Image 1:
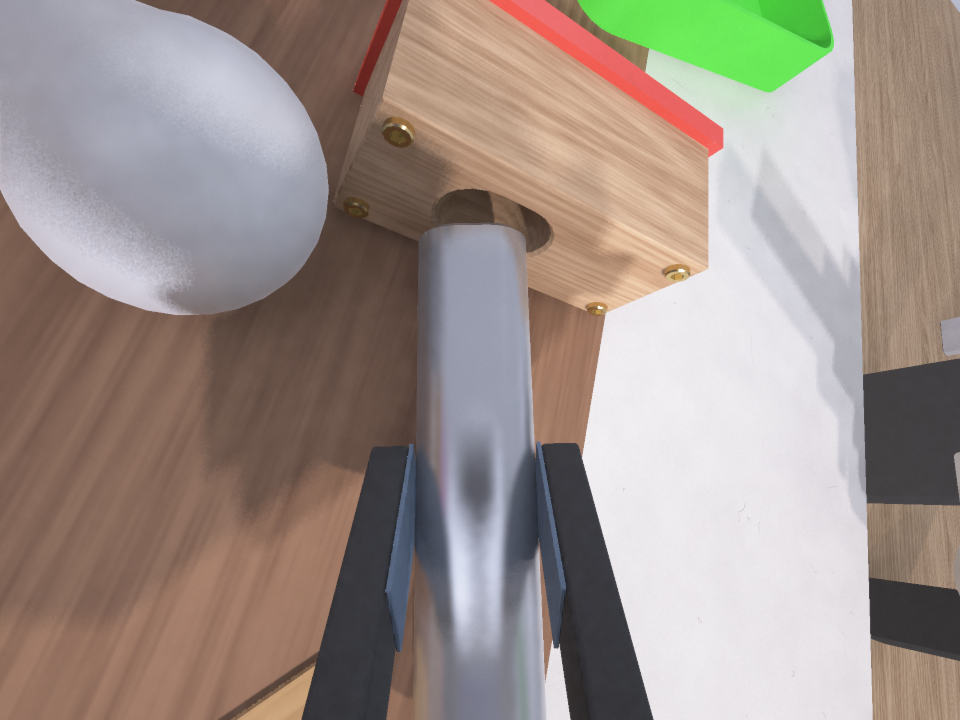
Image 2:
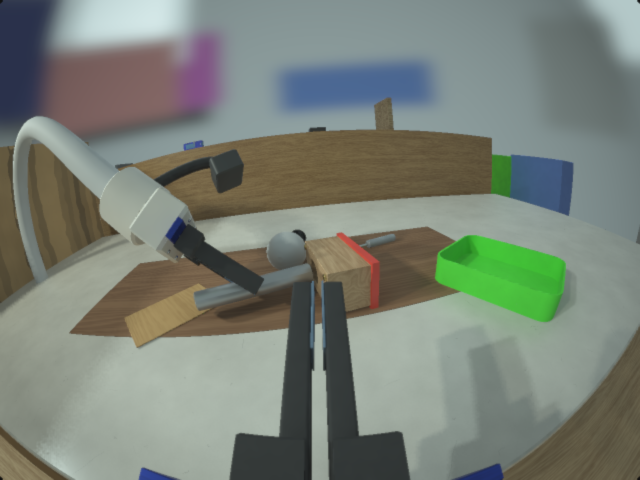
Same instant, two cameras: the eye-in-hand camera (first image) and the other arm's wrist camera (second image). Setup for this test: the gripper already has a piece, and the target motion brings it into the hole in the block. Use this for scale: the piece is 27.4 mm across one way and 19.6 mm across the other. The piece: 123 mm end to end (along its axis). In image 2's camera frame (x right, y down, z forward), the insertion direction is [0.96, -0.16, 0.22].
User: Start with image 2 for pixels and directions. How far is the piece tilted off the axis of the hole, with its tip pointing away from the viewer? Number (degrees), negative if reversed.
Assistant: 10

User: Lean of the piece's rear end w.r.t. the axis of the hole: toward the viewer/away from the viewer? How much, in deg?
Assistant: 10° toward

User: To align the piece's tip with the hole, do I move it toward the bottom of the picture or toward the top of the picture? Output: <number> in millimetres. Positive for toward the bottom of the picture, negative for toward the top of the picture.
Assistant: 0.2

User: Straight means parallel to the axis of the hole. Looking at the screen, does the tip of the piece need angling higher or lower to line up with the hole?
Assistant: Lower

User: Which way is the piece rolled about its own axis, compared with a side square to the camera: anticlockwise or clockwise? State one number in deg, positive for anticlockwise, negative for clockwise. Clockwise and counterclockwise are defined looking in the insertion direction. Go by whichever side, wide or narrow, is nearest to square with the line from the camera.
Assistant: 1

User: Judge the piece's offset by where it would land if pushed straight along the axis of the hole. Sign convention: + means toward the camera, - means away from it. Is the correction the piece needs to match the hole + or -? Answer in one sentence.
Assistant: The correction is +.

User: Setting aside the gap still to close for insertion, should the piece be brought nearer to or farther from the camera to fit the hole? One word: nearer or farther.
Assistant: nearer

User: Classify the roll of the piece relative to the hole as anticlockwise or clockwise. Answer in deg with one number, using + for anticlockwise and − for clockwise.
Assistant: 29

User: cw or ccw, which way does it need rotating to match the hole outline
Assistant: cw

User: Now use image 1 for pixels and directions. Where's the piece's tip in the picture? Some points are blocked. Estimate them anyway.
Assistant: [472, 239]

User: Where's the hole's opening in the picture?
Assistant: [492, 227]

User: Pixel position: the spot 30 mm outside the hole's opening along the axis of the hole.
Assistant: [475, 334]

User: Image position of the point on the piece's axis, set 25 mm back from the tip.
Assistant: [473, 333]

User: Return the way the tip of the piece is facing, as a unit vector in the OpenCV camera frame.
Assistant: [-0.02, -0.97, 0.24]

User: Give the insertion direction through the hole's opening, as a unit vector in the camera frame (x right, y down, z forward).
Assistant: [0.15, -0.94, 0.32]

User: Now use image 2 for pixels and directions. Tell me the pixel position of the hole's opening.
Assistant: [314, 271]

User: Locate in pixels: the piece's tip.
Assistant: [309, 272]

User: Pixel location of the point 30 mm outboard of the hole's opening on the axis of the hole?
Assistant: [286, 276]

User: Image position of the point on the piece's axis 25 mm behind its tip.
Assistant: [287, 278]

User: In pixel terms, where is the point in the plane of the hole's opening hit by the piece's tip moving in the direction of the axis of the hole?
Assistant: [313, 271]

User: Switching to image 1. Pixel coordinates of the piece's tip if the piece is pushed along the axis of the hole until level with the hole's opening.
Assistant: [474, 224]

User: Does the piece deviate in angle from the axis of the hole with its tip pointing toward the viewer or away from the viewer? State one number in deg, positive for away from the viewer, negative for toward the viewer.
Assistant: -4

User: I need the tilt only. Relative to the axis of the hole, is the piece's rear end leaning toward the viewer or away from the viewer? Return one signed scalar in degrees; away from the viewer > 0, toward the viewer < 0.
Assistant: 4
